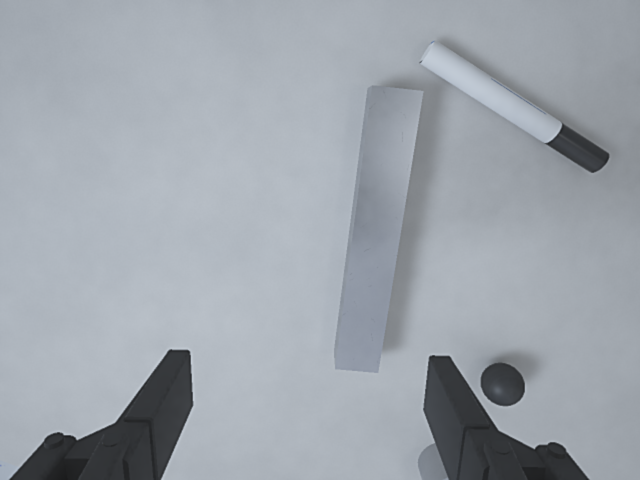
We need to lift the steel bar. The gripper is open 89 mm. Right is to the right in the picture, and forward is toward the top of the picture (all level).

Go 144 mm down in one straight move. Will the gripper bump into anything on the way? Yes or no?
Yes
